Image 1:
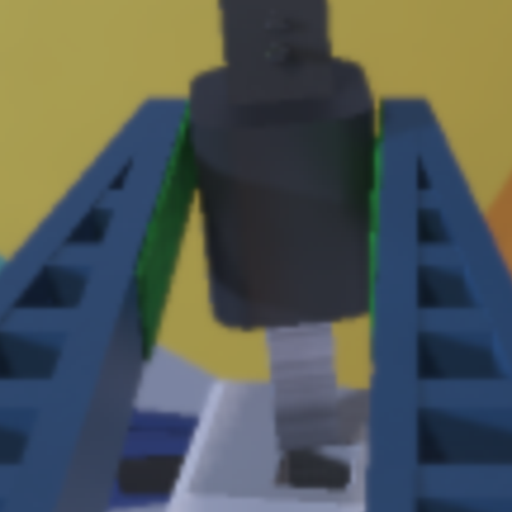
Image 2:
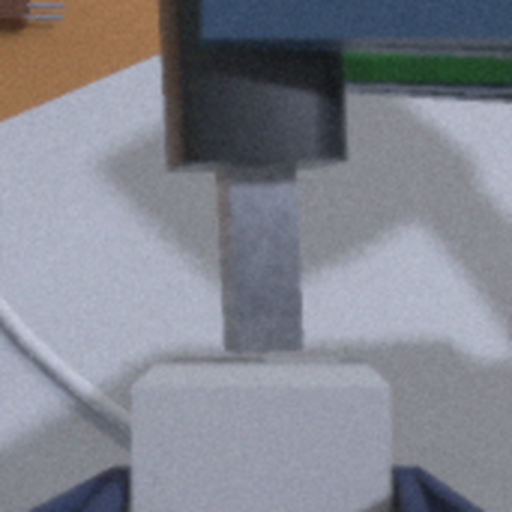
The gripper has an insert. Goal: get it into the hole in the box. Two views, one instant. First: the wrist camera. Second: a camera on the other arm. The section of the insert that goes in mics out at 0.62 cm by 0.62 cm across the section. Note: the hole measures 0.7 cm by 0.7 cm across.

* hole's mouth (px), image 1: (317, 463)
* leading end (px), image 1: (306, 431)
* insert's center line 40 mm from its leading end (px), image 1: (277, 59)
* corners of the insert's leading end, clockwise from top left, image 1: (273, 417), (333, 410), (340, 445), (277, 453)
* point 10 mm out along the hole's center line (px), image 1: (314, 379)
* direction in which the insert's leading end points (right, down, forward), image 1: [0.03, 0.91, 0.41]
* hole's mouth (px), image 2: (302, 360)
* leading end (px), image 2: (263, 350)
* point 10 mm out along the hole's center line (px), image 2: (302, 253)
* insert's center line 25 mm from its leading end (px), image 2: (251, 75)
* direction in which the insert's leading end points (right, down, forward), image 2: [0.04, 0.99, 0.13]
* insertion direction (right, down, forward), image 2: [0.00, 1.00, 0.09]
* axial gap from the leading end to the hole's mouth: 1 mm
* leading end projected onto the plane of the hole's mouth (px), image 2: (263, 360)
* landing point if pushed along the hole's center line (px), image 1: (306, 439)

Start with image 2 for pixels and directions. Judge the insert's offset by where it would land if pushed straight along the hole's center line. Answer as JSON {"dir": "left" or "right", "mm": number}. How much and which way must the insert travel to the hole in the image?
{"dir": "right", "mm": 4}

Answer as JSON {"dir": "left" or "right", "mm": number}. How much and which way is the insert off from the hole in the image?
{"dir": "left", "mm": 4}

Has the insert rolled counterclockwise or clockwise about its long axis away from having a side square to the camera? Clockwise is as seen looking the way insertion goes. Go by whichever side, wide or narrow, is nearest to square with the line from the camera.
counterclockwise

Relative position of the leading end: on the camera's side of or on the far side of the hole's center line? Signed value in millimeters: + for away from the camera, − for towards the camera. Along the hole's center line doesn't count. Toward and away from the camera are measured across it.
-2

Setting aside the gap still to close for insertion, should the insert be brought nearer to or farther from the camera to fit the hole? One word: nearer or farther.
farther

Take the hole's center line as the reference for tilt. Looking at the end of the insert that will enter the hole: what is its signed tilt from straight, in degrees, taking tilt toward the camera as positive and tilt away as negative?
-2°

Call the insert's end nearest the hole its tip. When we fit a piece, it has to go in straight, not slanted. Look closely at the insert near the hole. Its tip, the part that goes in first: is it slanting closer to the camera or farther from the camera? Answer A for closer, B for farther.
B

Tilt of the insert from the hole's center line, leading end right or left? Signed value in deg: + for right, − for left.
2

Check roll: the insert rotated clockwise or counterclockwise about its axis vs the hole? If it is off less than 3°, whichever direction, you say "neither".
counterclockwise
